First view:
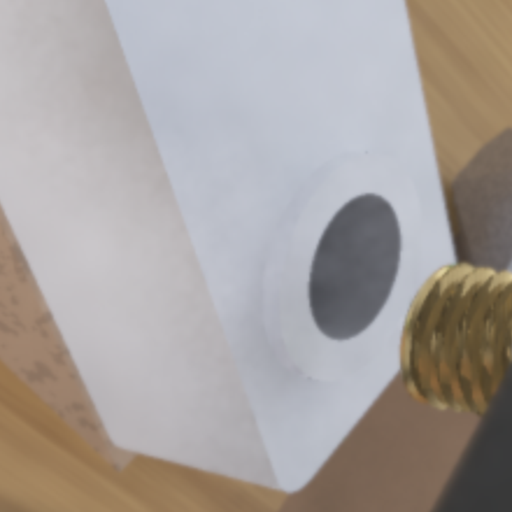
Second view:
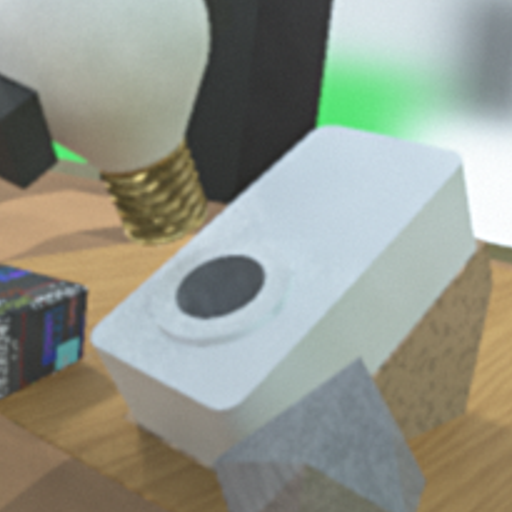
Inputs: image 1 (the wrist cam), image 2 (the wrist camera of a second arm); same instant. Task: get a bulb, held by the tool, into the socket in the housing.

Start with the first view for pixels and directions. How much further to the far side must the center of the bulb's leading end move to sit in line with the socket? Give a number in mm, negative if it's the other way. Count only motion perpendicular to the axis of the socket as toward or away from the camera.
3.9
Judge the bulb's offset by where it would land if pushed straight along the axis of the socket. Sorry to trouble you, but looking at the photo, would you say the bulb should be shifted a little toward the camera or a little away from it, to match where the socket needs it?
away
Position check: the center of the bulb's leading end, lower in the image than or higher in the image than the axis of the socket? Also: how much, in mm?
5.7 mm lower
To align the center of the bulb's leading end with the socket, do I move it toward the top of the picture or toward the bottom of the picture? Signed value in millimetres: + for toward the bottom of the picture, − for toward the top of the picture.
-5.7
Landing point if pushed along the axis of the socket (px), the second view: x=192, y=280
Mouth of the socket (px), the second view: x=220, y=285
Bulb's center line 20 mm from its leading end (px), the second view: x=133, y=132
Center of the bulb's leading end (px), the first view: x=438, y=332
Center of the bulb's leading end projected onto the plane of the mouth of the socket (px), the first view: x=326, y=308
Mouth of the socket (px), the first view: x=357, y=266
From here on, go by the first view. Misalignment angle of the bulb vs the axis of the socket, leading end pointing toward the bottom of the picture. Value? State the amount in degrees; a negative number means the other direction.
1
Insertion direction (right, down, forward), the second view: [0.30, 0.74, 0.60]
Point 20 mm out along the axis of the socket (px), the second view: x=187, y=205
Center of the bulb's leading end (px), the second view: x=167, y=221
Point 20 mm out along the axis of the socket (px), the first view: x=501, y=295
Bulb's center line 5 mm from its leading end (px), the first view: x=476, y=339
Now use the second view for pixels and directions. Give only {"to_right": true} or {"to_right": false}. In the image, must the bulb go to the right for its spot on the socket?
{"to_right": true}
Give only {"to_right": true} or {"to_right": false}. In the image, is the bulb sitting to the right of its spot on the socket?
{"to_right": false}
